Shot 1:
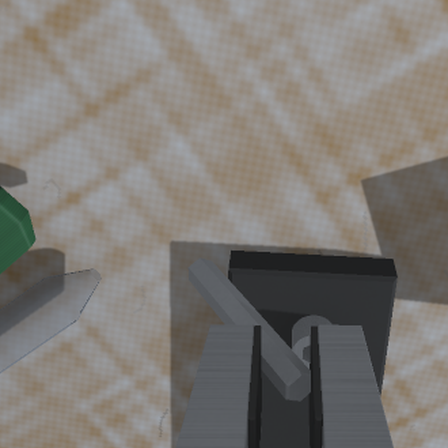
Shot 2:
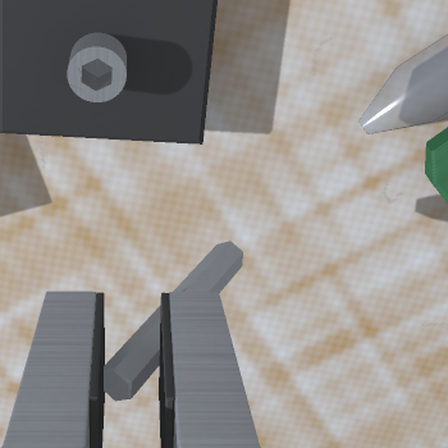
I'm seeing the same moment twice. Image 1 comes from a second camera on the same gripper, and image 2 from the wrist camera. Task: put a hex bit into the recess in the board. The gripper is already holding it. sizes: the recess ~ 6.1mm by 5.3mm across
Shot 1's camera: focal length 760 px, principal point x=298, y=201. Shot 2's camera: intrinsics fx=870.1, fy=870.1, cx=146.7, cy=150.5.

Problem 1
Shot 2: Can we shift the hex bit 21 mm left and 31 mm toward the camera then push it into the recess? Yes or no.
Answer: No. Swing the hex bit's rear end 29° right and 3° away from the camera, pivoting on its tip. Turn it 3° clockwise, as seen from its rear end. Then make that move, and push it straight in.

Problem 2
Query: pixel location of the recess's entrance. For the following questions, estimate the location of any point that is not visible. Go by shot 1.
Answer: x=314, y=353

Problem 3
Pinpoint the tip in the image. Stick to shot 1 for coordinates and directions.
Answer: x=199, y=269

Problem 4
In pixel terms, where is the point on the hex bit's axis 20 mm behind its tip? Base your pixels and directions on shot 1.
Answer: x=243, y=320

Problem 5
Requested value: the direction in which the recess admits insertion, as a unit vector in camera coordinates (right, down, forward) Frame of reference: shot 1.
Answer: [-0.01, -0.43, 0.90]

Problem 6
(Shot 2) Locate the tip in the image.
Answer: x=230, y=254

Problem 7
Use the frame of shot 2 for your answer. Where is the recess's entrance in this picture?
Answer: x=96, y=74

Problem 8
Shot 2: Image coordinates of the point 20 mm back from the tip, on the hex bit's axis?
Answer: x=180, y=310

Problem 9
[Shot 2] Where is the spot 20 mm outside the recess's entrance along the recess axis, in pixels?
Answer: x=91, y=119

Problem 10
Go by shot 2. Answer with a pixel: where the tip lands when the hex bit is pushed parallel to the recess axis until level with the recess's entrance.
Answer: x=224, y=220

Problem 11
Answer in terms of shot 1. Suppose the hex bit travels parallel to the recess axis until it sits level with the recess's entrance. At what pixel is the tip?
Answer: x=205, y=241
